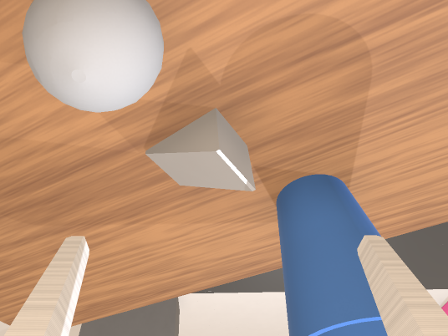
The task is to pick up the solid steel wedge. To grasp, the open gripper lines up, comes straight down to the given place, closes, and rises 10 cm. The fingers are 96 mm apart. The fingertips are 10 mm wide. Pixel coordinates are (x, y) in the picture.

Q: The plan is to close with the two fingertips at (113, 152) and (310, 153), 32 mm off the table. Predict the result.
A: It slips out of the fingers as they lift.
